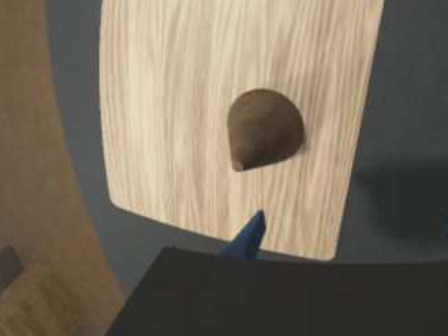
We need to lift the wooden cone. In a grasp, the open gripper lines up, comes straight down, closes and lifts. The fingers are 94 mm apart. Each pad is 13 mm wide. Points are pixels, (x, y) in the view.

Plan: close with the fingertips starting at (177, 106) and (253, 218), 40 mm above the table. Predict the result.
The fingers miss it, and close on air.
